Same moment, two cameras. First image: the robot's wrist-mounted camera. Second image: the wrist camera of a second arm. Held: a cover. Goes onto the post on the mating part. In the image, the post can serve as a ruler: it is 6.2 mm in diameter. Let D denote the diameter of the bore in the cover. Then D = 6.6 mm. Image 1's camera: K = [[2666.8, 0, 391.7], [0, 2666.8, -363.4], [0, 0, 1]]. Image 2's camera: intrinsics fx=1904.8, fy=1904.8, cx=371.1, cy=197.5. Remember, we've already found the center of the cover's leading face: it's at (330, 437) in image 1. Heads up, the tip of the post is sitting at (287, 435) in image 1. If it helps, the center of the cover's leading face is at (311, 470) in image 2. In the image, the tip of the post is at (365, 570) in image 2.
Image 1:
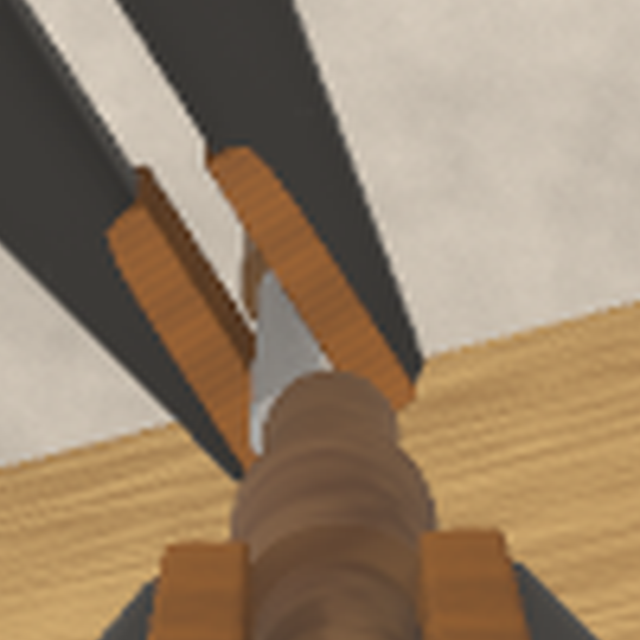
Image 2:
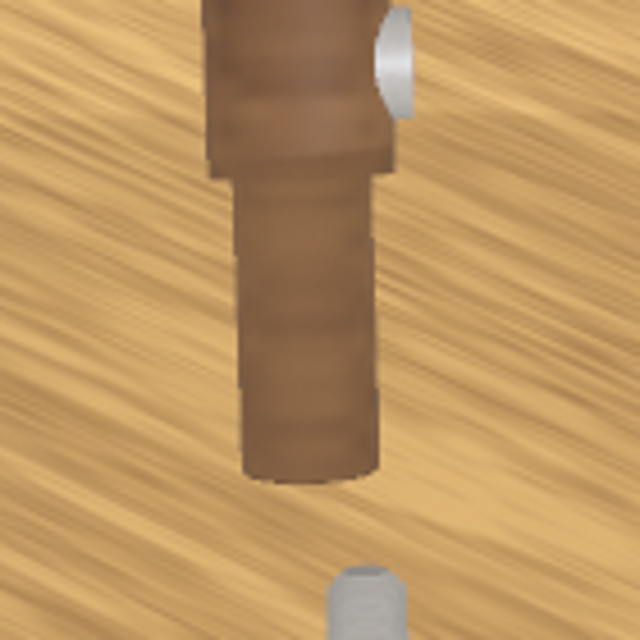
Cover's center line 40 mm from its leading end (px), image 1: (336, 614)
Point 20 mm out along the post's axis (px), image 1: (285, 511)
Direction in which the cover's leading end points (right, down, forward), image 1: [-0.03, 0.02, 1.00]
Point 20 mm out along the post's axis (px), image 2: (357, 311)
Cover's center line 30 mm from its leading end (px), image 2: (298, 77)
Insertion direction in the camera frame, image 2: [0.03, 1.00, 0.06]
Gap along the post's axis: 7.9 mm
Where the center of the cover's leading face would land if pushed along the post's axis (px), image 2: (314, 572)
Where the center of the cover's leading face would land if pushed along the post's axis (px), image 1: (329, 410)
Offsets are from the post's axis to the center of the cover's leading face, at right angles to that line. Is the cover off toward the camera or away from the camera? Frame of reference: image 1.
toward the camera
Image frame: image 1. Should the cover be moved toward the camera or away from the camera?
away from the camera
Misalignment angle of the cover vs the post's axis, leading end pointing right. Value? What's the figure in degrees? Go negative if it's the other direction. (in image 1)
0
